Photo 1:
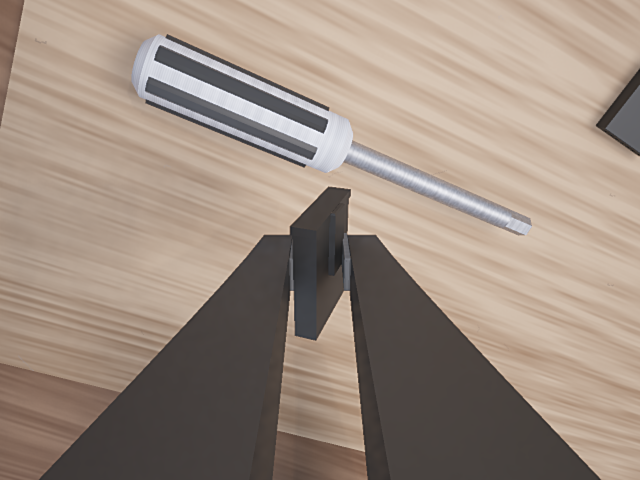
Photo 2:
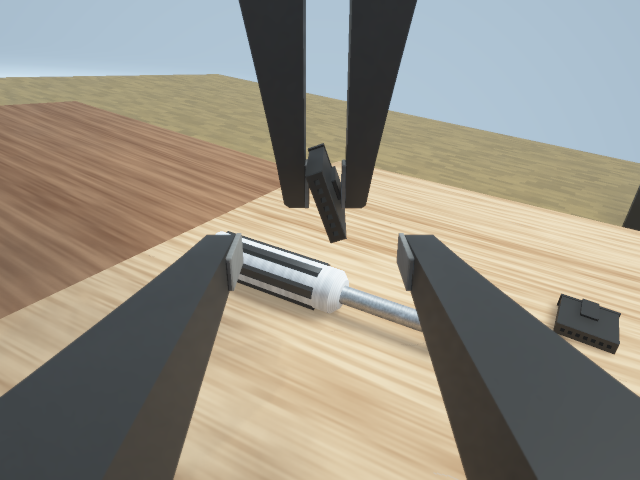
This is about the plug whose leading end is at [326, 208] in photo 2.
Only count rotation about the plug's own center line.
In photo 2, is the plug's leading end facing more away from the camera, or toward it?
toward

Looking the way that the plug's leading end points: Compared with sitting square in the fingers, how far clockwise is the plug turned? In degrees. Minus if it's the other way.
+19.6
